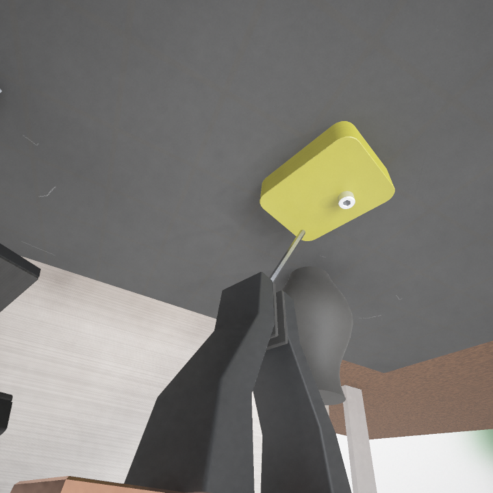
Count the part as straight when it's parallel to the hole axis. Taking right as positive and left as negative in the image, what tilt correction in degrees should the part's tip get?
-23°
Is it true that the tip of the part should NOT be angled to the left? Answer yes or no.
no
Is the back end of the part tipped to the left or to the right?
left
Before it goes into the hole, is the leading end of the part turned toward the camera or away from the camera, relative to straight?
away
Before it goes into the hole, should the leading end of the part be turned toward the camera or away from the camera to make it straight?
toward
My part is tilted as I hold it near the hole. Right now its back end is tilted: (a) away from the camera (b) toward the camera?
b
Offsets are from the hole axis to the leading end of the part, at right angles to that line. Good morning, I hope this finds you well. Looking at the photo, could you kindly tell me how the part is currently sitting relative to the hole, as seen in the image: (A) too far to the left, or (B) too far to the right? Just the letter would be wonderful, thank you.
A
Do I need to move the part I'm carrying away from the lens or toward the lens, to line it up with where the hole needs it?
I need to move it toward the lens.
